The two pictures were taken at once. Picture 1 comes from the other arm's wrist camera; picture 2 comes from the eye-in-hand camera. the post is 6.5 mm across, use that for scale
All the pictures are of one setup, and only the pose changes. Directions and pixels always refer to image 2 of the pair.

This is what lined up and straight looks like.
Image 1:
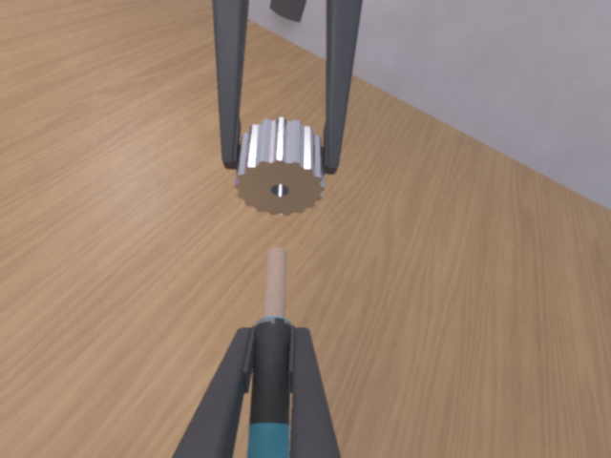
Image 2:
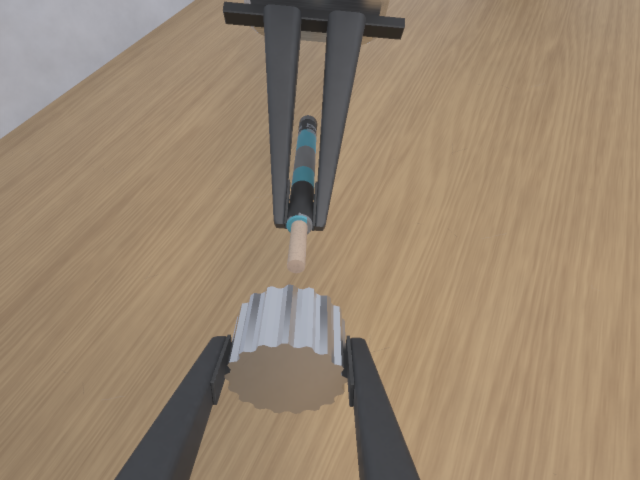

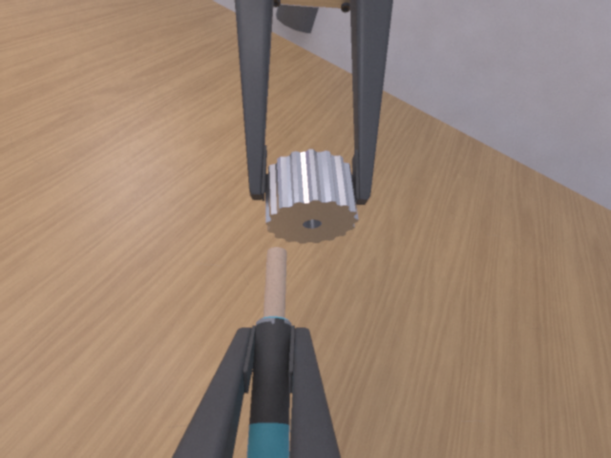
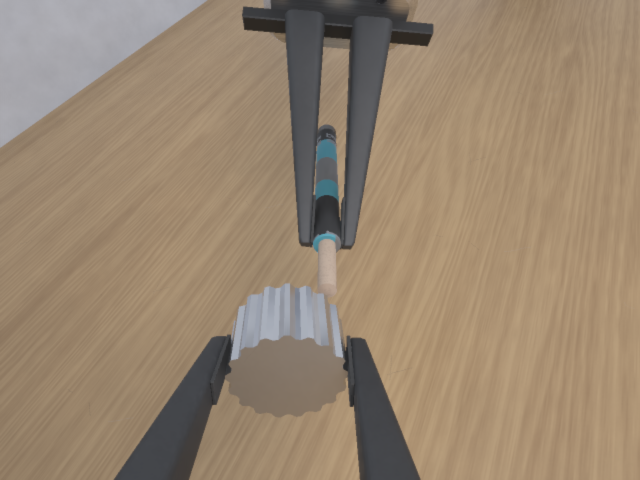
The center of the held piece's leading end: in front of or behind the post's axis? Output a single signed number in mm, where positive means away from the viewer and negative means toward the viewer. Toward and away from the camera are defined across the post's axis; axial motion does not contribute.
2.7
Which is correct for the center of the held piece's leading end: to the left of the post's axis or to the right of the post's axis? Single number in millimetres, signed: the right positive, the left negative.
-11.8
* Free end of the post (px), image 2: (327,290)

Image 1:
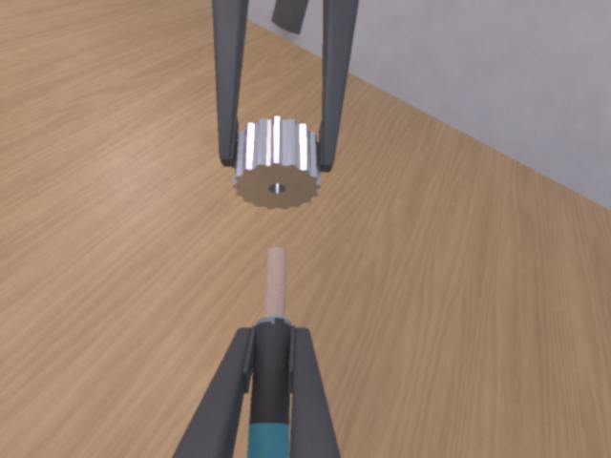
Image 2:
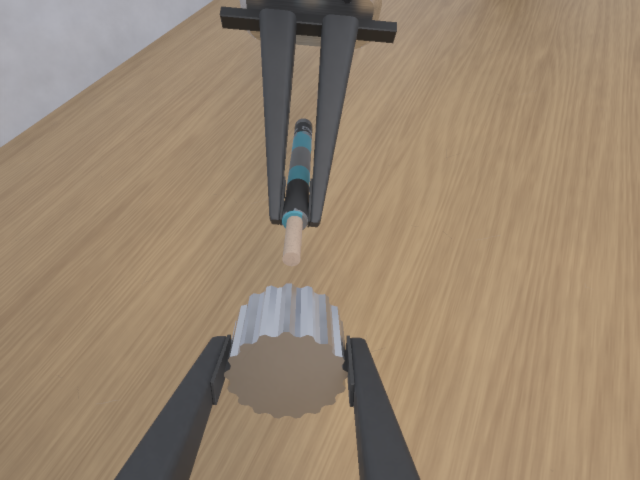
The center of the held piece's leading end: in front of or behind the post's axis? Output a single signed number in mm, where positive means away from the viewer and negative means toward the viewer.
2.9
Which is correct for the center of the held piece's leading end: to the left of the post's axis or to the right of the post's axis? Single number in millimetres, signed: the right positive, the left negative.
1.4
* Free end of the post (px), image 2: (291,259)
